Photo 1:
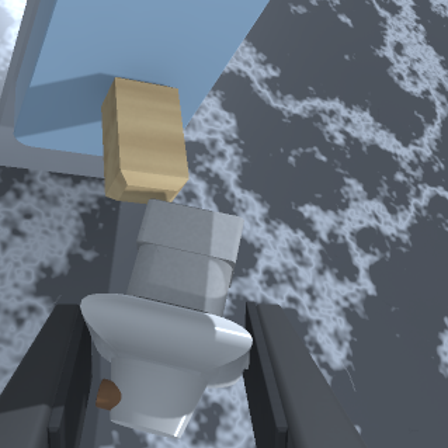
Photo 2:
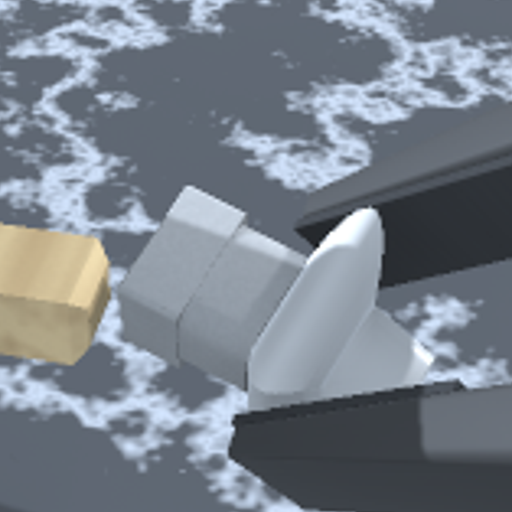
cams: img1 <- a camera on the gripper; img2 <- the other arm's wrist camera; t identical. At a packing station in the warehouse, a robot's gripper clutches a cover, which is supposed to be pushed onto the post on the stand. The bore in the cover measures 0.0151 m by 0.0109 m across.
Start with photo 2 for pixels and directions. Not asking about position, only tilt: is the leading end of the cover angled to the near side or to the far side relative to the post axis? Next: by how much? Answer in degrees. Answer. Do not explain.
7° to the far side

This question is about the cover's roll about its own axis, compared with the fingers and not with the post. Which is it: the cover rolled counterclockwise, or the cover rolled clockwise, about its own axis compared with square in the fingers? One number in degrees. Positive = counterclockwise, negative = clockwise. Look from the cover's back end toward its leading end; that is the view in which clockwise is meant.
1

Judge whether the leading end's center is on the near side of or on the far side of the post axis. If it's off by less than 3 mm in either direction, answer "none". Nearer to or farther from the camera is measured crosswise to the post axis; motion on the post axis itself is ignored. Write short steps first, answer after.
Photo 2: leading end at [155, 263], post at [99, 303]
Photo 1: leading end at [195, 223], post at [147, 195]
Let g be the gap along the axis, d the offset away from photo 2's camera, and s the offset downward in photo 2
s ≈ -6.3 mm
In photo 2 it looks 6.8 mm out along the axis: 0.97 g + 0.23 d = 6.8
In photo 1 it looks 9.1 mm across the axis (right is positive): 0.49 d - 0.87 s = 9.1
Solving: g = 5.3 mm, d = 7.4 mm
=> far side

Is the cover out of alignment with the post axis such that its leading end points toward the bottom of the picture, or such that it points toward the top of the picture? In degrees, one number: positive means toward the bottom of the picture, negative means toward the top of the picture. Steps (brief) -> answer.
Leading end at [155, 263]
30 mm back along its center line: [348, 362]
If it were straight, that would be at [372, 295]
The difference has a component of 69.2 px toward the bottom of the picture
At about 7.61 px/mm, that's 69.2 / 7.61 = 9.1 mm
Its back end leans asin(9.1 / 30) = 18° that way, so its leading end points toward the top of the picture
=> -18

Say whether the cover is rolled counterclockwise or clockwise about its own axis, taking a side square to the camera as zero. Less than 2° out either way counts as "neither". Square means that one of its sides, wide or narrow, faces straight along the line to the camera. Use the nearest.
clockwise

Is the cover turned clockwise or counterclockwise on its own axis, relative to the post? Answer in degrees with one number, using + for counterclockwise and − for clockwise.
22

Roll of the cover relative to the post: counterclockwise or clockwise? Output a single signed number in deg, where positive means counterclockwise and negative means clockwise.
22
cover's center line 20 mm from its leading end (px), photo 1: [171, 318]
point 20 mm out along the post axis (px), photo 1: [155, 290]
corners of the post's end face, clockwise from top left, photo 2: [108, 260], [110, 298], [90, 346], [87, 309]
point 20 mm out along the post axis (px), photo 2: [247, 325]
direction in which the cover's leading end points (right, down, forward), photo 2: [-0.86, -0.47, 0.18]
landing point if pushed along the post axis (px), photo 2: [118, 258]
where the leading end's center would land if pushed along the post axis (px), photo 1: [192, 200]

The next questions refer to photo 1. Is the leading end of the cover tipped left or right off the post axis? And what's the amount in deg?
19° right
